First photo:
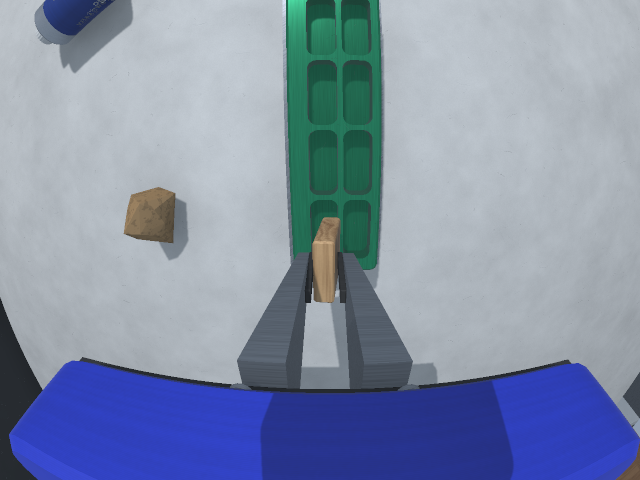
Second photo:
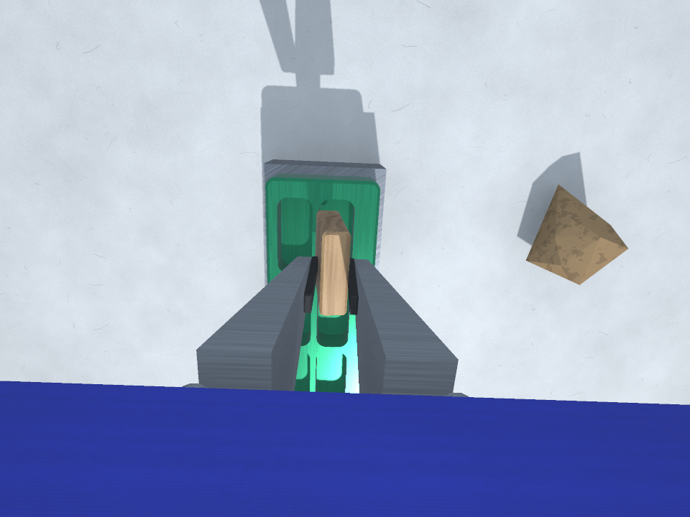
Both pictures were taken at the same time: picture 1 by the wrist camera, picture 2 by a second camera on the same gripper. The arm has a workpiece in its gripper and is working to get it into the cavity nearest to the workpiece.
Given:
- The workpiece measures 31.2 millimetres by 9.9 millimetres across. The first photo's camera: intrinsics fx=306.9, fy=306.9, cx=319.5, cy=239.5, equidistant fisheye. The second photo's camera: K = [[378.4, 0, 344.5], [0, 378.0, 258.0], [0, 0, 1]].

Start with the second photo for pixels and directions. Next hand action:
Tilt the workpiece's tail end 6.2 deg to the left, pivoting on its leading end. Shift the workpiece 4 mm to the right. Then guide it straight in.
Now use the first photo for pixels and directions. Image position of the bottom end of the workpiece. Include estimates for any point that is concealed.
(331, 243)
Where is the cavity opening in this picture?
(324, 230)
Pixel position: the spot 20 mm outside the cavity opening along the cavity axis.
(324, 242)
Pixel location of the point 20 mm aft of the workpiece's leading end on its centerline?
(327, 258)
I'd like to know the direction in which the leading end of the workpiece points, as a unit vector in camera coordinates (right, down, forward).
[0.13, -0.36, 0.93]
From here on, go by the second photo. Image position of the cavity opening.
(335, 238)
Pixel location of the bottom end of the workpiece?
(326, 245)
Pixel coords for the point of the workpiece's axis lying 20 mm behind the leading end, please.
(330, 259)
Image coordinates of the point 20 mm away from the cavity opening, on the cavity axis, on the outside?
(335, 250)
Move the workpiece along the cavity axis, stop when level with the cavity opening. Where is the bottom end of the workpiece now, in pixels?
(327, 234)
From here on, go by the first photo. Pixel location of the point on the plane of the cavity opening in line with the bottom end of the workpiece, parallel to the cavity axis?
(330, 233)
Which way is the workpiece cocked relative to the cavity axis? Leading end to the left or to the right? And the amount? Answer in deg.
6.2 deg right
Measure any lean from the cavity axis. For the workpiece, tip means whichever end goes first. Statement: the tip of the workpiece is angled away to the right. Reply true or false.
true
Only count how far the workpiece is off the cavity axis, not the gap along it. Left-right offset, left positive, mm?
-4 mm
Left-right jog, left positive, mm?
4 mm
